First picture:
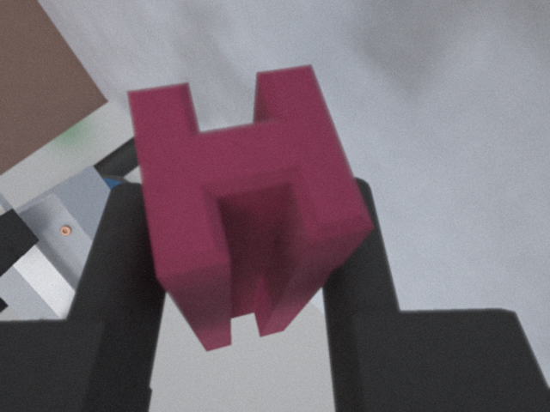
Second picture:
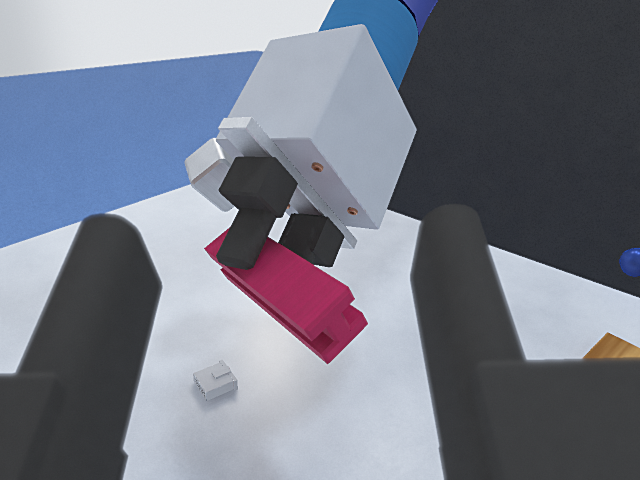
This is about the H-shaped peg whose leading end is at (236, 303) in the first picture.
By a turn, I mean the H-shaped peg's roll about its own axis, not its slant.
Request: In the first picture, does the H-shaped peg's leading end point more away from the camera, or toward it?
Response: away

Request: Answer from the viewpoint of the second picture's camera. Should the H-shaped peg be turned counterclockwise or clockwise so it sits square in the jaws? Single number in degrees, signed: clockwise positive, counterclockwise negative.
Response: -14

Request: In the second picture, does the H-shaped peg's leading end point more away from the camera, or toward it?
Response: toward
